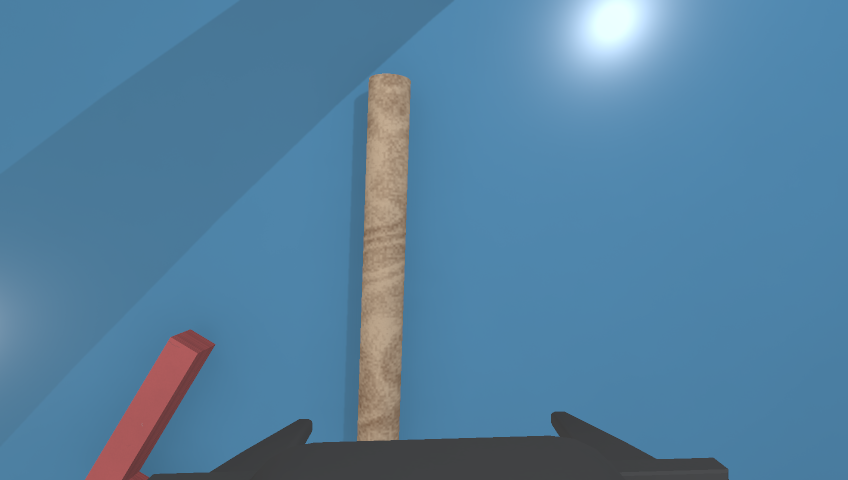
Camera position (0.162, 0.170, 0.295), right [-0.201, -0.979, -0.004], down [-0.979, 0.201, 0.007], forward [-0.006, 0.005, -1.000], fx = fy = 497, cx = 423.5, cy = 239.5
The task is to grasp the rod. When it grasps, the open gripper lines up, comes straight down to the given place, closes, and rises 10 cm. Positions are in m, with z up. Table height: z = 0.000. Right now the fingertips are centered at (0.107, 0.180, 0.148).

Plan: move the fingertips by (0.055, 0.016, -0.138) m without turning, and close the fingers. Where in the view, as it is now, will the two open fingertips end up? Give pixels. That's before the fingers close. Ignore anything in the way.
(320, 247) and (444, 243)

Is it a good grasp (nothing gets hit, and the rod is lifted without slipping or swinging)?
Yes.

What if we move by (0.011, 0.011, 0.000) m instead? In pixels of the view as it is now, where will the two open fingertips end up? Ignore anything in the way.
(270, 398) and (508, 391)

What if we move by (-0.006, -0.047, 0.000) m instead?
(469, 413) and (709, 406)

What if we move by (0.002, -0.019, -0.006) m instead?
(374, 398) and (603, 392)

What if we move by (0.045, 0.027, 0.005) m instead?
(185, 298) and (432, 290)

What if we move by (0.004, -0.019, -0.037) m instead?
(382, 366) and (574, 361)

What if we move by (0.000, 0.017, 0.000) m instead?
(255, 437) and (493, 430)

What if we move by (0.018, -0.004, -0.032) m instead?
(334, 340) and (530, 334)
